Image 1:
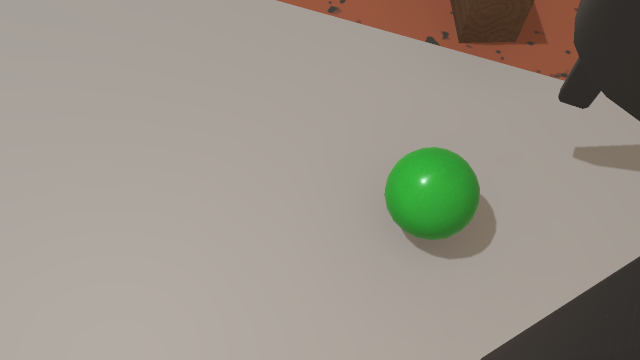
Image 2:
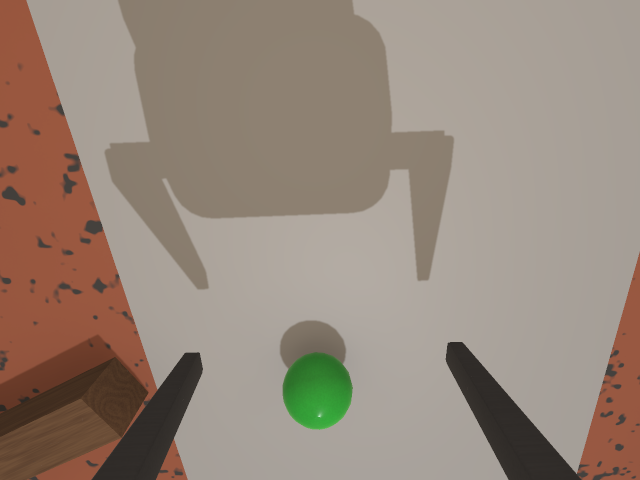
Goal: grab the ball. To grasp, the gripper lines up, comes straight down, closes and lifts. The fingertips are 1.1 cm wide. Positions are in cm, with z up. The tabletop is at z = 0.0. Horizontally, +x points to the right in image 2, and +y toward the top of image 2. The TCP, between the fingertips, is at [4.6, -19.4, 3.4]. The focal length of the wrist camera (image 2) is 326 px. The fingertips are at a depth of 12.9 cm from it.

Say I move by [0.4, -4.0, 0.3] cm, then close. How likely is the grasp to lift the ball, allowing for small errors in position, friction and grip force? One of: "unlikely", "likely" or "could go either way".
unlikely

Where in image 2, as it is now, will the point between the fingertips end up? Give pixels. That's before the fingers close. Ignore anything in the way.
[333, 436]

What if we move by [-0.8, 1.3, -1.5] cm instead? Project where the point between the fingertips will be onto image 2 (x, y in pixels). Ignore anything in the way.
[304, 306]

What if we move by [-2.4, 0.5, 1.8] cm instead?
[255, 382]

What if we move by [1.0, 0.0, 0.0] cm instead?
[348, 355]

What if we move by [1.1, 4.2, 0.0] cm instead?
[356, 259]

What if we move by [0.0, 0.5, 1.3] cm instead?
[325, 370]
